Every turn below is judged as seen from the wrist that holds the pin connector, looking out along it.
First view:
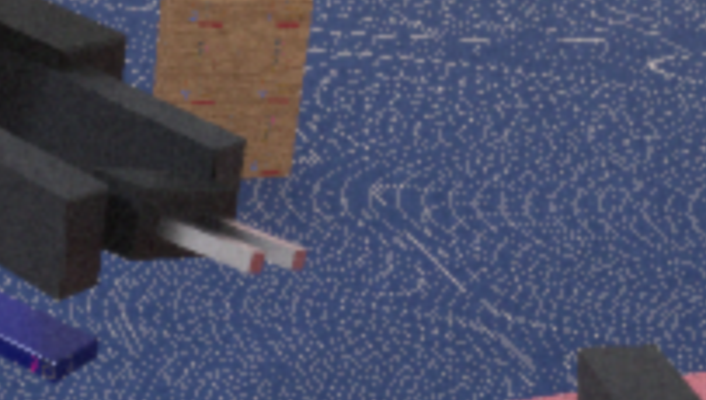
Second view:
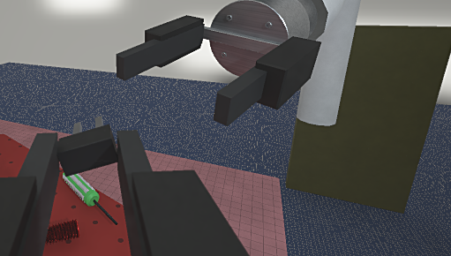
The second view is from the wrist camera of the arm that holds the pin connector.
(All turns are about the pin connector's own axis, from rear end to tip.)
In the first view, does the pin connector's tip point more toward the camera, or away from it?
toward
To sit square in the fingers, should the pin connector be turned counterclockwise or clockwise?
clockwise
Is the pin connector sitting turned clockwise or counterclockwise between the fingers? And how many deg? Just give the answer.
16° counterclockwise
